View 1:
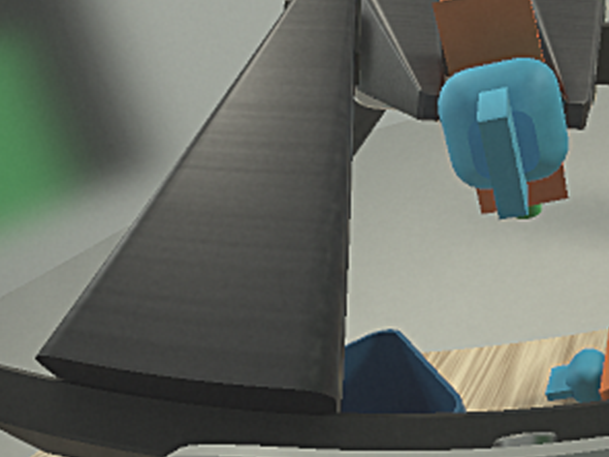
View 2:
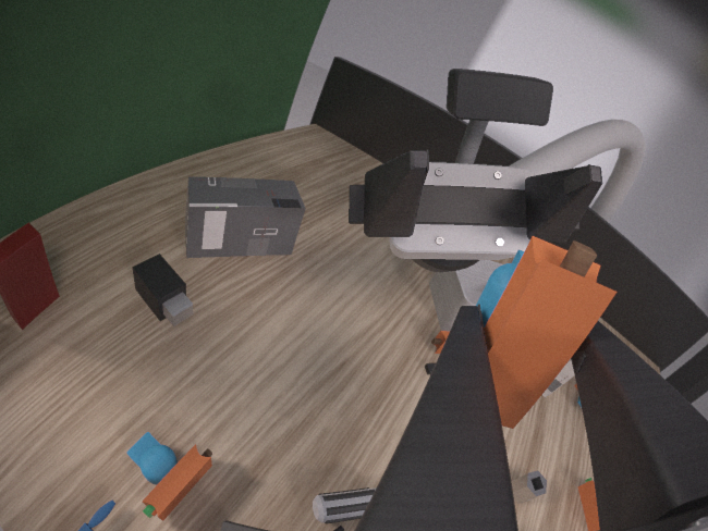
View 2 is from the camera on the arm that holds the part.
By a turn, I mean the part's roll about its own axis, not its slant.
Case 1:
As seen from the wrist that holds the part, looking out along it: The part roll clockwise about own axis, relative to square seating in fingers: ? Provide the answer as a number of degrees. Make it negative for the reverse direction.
19
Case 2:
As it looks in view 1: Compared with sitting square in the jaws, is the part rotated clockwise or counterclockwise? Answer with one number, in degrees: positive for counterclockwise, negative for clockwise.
19
